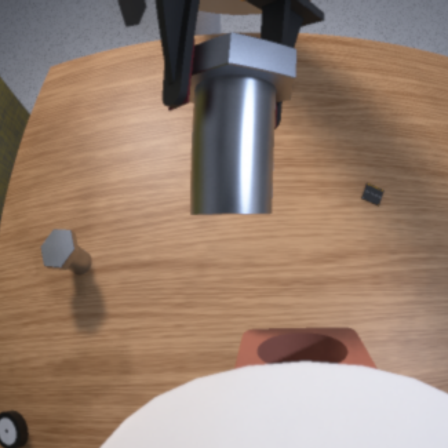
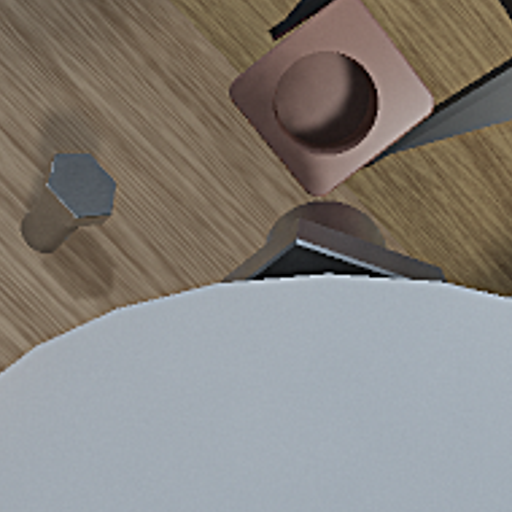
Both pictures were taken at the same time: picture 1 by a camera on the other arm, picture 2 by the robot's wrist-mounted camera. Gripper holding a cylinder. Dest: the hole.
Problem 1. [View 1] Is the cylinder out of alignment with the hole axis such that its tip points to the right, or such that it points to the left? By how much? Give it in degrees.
1° left
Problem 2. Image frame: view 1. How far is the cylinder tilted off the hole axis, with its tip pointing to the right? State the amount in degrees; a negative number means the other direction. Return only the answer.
-1
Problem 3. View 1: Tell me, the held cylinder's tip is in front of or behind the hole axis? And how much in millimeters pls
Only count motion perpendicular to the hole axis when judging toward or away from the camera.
24 mm behind
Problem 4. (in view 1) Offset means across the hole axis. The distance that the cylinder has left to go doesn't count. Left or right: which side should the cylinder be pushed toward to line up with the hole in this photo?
right
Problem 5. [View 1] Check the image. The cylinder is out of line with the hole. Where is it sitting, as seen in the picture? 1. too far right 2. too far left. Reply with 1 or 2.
2
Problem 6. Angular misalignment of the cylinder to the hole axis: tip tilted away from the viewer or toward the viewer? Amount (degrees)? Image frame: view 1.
3° toward
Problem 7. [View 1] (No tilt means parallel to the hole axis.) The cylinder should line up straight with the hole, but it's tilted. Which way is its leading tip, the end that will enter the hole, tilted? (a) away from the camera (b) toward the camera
b
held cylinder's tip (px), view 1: (231, 214)
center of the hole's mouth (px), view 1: (302, 349)
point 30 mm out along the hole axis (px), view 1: (303, 260)
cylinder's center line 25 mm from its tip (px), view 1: (232, 147)
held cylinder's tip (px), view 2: (324, 261)
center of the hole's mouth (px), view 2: (326, 103)
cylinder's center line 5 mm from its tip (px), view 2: (324, 268)
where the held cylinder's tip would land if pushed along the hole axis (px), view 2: (317, 216)
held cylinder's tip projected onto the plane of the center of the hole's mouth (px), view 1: (236, 326)
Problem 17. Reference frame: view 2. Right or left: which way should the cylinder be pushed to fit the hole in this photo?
It should be pushed to the right.
